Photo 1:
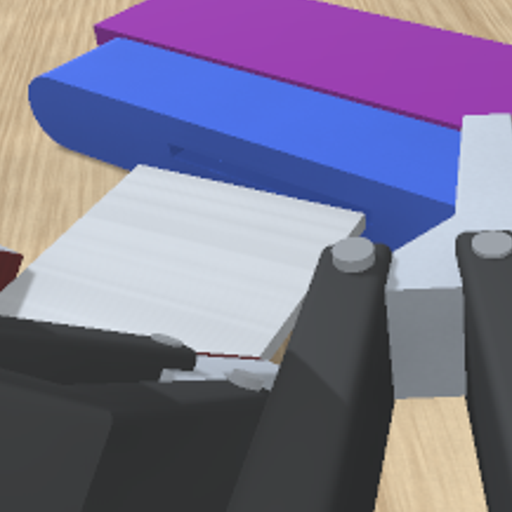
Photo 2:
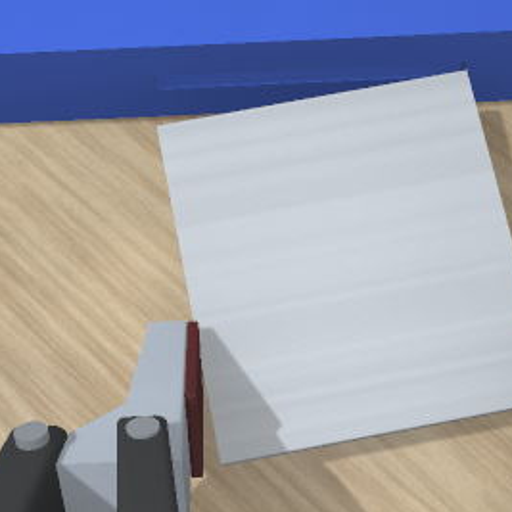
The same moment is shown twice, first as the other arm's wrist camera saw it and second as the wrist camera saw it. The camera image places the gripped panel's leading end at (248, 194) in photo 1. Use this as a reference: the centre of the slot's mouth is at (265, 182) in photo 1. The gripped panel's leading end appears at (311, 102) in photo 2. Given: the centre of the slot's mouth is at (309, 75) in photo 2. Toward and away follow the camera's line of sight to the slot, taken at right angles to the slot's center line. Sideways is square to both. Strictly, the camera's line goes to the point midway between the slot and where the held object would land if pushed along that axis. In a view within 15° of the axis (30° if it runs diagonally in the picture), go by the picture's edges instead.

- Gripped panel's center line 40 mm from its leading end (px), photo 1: (144, 309)
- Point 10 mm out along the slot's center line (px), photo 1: (237, 203)
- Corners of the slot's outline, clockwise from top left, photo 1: (168, 143), (371, 210), (372, 225), (171, 157)
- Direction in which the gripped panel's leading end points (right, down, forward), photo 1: [0.38, -0.59, 0.72]
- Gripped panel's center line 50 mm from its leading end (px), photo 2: (369, 356)
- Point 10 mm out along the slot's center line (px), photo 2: (312, 122)
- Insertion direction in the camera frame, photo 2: [-0.04, -0.97, 0.24]
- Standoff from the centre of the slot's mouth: 0.006 m
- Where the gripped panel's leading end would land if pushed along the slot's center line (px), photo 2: (309, 75)
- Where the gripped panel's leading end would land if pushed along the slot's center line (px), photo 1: (265, 181)
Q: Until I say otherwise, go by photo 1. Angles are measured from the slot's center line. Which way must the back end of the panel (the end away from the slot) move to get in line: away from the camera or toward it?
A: Away from the camera
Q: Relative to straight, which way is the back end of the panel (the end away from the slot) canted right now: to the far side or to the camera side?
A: Camera side
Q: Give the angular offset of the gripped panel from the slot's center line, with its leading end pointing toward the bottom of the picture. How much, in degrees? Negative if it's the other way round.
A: -8.6
